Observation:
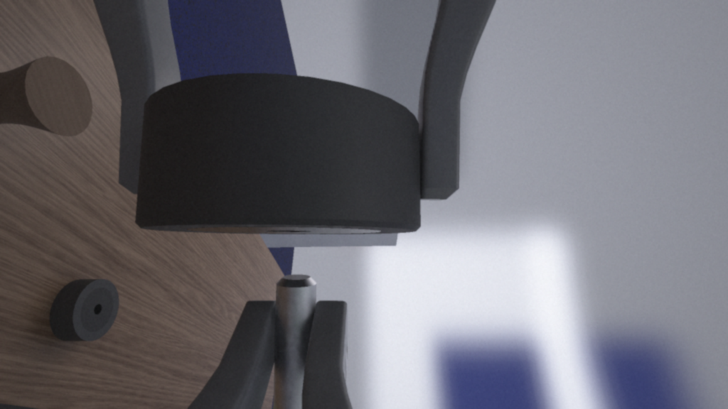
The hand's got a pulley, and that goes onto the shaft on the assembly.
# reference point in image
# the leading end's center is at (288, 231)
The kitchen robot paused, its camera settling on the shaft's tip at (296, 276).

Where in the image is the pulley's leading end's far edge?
(289, 234)

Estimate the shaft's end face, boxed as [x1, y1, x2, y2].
[282, 274, 310, 279]

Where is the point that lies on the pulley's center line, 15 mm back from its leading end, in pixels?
(290, 156)

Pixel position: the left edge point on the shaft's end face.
(282, 277)

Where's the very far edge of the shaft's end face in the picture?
(296, 274)

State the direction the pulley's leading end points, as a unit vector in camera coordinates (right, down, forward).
[0.00, 0.99, -0.12]

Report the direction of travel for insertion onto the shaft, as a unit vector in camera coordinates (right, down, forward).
[-0.02, 1.00, -0.02]

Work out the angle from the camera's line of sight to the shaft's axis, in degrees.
79 degrees

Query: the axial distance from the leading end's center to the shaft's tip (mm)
10 mm

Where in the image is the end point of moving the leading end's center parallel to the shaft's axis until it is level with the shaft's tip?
(287, 283)

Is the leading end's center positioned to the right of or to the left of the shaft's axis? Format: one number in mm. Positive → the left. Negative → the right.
2

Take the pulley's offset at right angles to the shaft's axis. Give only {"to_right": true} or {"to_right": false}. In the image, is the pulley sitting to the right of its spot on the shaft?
{"to_right": false}

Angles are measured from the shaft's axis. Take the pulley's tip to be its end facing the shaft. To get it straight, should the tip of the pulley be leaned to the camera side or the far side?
Lean it 6° to the far side.

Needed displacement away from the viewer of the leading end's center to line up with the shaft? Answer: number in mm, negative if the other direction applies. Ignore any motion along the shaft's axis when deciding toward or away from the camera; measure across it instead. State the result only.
6

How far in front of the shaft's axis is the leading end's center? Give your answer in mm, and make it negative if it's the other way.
6
